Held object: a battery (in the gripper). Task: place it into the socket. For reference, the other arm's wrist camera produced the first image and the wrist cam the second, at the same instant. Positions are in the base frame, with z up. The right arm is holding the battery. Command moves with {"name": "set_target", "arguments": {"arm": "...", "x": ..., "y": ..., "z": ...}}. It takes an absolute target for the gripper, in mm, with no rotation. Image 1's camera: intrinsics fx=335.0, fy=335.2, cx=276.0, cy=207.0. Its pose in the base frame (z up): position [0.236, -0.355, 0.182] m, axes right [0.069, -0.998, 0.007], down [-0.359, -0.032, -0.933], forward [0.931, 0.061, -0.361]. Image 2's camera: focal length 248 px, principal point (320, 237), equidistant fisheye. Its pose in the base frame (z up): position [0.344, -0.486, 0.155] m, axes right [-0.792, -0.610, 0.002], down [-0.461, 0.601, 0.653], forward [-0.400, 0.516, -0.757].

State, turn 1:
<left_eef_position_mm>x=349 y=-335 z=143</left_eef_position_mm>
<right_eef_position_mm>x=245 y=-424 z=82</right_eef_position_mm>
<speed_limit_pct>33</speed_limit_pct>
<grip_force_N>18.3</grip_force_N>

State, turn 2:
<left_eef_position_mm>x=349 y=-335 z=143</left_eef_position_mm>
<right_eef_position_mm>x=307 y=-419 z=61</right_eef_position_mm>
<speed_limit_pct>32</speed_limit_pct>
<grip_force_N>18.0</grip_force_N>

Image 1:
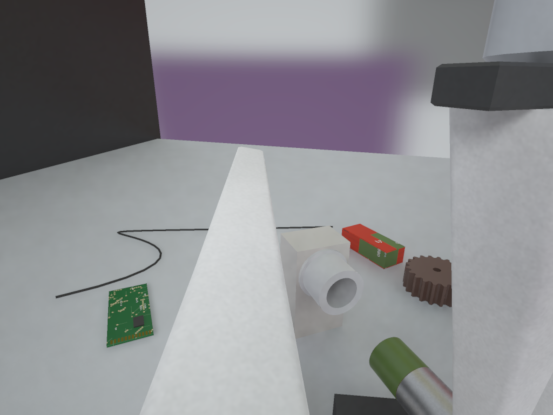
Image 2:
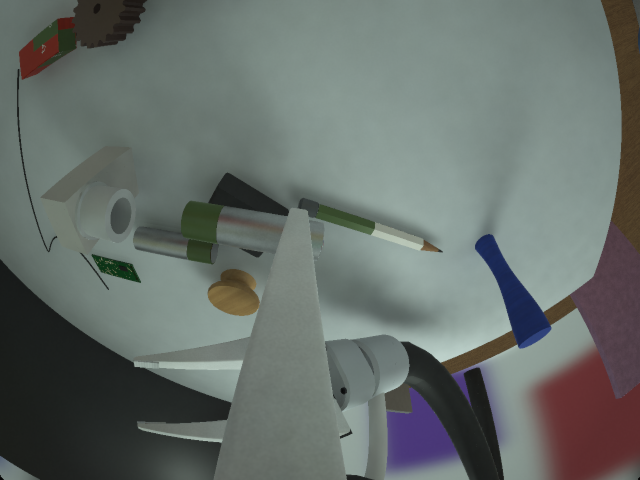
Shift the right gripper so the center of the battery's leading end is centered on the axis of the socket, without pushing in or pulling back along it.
{"name": "set_target", "arguments": {"arm": "right", "x": 307, "y": -419, "z": 67}}
